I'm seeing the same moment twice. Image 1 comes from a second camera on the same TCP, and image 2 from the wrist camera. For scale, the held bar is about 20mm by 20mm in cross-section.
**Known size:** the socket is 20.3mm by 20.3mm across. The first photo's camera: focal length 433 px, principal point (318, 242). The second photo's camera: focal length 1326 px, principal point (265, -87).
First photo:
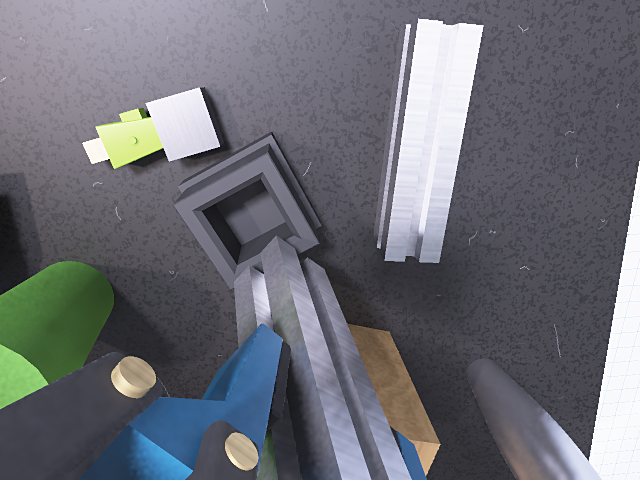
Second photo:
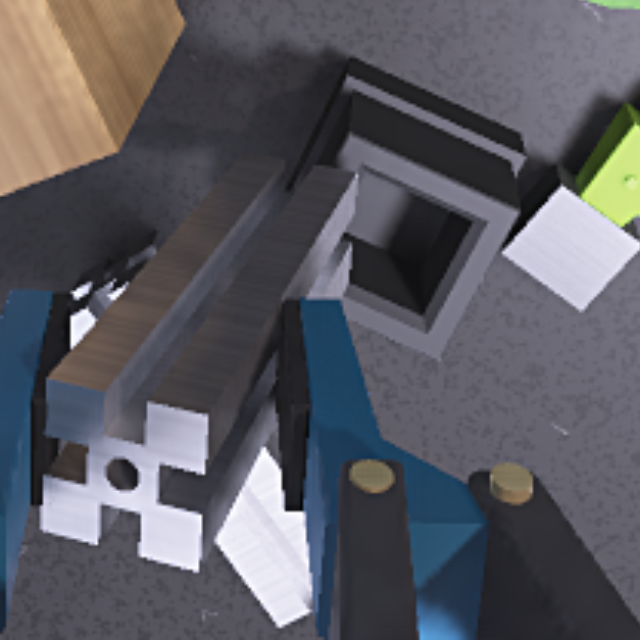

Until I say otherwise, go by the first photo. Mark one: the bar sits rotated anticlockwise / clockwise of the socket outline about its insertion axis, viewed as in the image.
anticlockwise

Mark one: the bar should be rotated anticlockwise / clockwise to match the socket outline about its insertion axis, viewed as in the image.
clockwise

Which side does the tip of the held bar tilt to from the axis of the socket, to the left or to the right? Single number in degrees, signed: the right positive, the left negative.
-8

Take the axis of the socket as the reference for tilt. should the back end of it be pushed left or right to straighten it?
left

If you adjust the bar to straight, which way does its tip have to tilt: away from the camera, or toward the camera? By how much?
Away from the camera, 8 degrees

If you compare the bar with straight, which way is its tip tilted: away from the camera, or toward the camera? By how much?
Toward the camera, 8 degrees

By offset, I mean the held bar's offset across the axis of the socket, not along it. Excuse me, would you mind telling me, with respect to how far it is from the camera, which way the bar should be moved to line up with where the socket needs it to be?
Nearer the camera
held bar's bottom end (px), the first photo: (279, 275)
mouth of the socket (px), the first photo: (248, 225)
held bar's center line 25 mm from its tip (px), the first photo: (292, 327)
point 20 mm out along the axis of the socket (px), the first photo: (243, 248)
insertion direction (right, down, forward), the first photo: [-0.09, -0.34, 0.93]
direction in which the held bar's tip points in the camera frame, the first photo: [-0.21, -0.47, 0.86]
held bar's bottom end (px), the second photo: (296, 217)
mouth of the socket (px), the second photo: (394, 249)
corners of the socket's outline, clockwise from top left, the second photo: (365, 176), (474, 225), (422, 321), (316, 273)
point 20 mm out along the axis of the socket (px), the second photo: (393, 309)
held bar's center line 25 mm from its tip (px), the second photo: (253, 280)
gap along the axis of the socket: 2.8 mm
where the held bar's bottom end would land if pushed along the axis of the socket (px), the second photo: (297, 209)
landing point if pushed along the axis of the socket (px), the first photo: (279, 271)

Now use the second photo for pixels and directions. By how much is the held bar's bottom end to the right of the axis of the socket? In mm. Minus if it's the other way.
-17.3

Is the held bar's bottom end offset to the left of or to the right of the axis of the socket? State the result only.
left
